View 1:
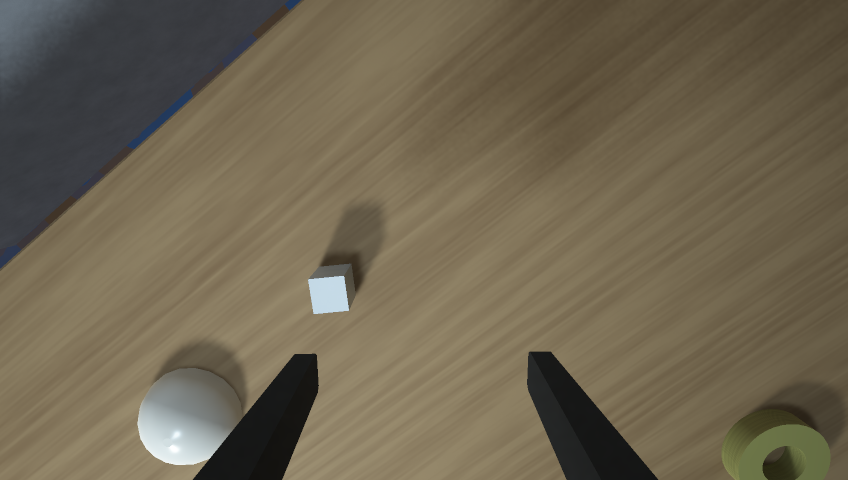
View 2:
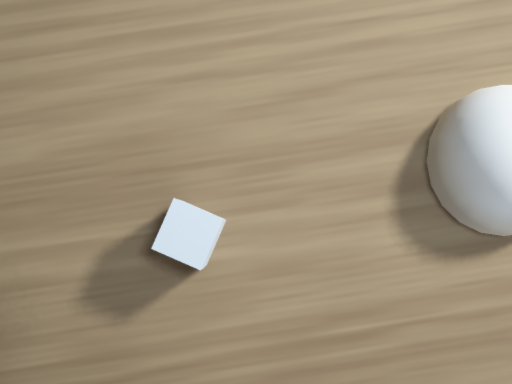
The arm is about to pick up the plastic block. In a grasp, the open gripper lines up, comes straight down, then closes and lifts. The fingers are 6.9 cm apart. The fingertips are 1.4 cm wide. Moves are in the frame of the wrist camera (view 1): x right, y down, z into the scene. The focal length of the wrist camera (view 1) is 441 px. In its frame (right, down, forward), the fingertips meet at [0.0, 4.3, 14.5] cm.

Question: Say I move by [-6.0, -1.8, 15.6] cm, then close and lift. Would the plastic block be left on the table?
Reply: No.
